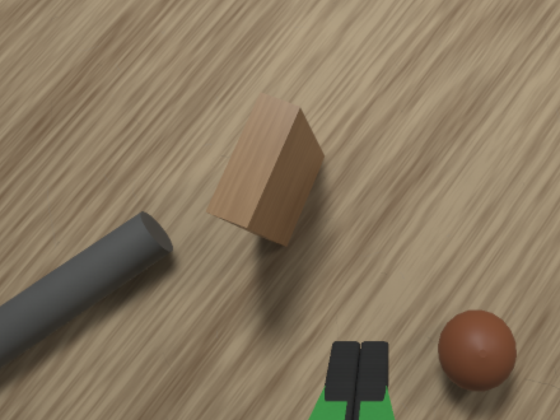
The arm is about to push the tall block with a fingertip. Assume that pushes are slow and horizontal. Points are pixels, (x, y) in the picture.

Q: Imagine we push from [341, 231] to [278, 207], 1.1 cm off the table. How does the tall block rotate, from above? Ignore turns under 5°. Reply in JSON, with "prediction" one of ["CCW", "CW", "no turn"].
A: {"prediction": "CW"}

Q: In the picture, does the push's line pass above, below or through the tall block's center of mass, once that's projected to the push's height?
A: Below it

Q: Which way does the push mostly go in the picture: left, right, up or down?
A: left
